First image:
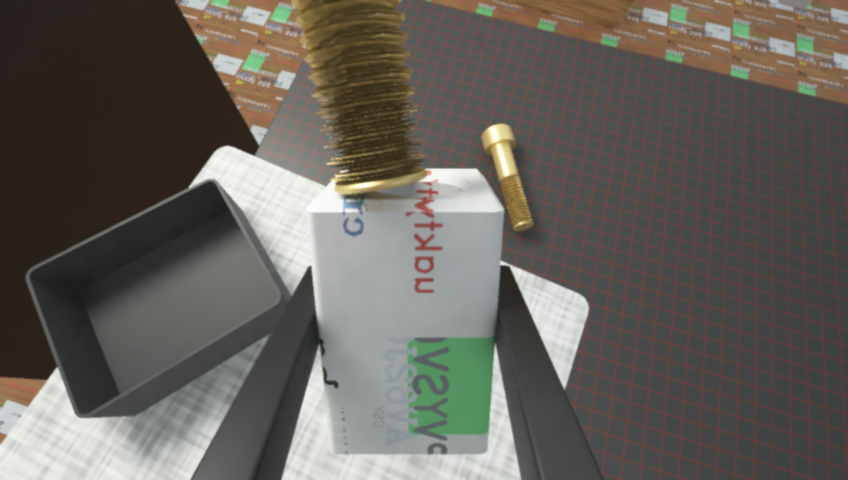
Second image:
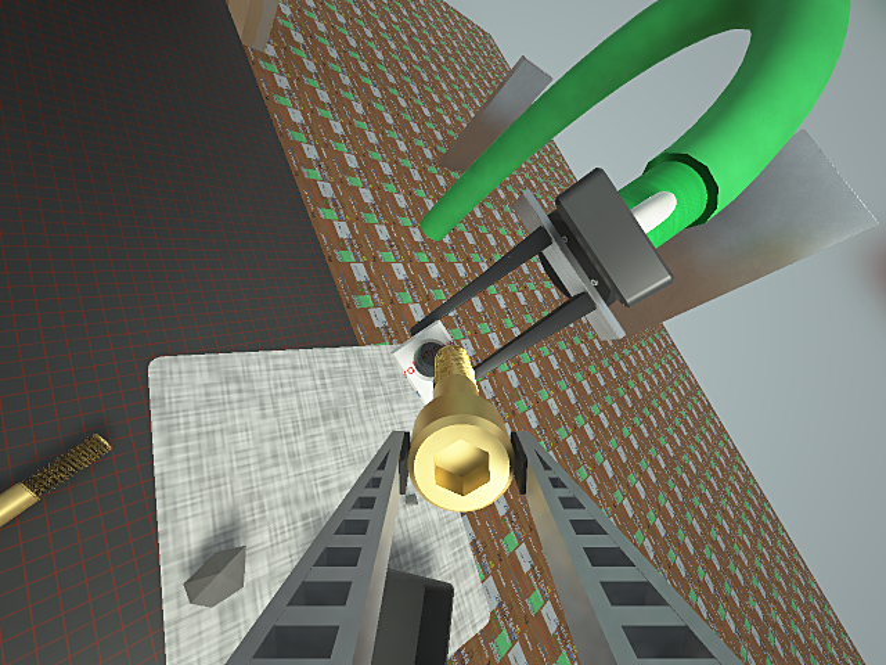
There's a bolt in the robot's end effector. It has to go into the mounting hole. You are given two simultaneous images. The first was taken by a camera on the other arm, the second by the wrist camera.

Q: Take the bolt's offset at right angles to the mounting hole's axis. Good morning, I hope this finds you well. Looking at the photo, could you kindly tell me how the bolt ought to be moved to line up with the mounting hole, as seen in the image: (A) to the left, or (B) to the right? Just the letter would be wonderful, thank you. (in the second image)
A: A
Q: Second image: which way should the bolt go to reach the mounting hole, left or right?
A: left
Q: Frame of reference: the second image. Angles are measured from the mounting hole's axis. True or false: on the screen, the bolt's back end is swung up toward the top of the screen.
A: False
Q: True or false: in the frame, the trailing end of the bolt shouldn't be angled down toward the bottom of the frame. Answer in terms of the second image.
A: True
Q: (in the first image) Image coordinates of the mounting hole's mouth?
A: (418, 182)
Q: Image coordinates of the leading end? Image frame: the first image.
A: (381, 184)
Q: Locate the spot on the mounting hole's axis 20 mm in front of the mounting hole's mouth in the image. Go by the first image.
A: (417, 88)
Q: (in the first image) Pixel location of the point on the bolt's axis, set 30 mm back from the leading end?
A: (351, 23)
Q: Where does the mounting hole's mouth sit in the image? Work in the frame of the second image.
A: (430, 360)
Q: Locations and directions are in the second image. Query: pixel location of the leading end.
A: (452, 361)
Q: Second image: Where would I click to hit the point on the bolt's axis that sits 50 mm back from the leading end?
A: (455, 394)
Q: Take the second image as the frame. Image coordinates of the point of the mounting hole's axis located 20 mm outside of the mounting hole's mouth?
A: (429, 363)
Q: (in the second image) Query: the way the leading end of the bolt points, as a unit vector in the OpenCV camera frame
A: [0.00, -0.21, 0.98]
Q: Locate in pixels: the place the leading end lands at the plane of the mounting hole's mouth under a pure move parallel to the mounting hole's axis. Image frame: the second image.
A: (452, 360)
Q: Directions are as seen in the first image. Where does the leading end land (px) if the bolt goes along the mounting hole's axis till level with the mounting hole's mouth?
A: (382, 193)
